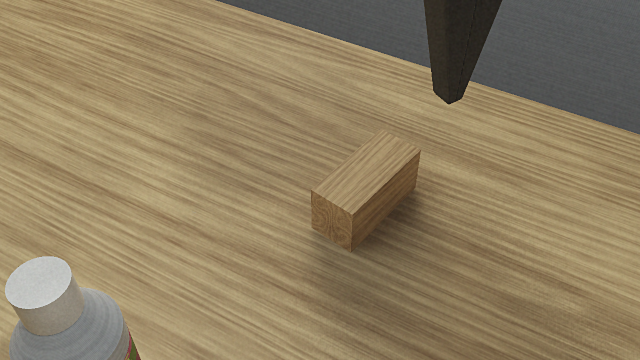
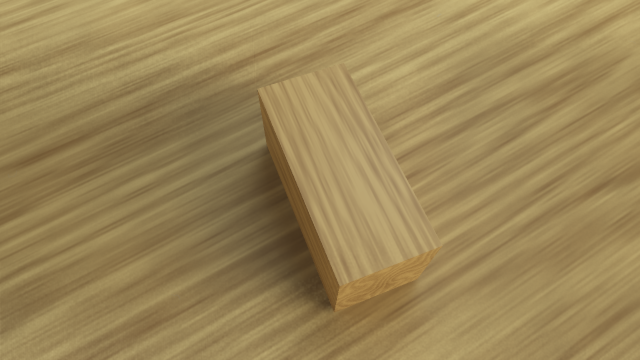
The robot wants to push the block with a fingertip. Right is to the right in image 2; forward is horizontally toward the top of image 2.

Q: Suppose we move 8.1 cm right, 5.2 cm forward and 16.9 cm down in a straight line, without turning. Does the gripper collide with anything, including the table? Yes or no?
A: No
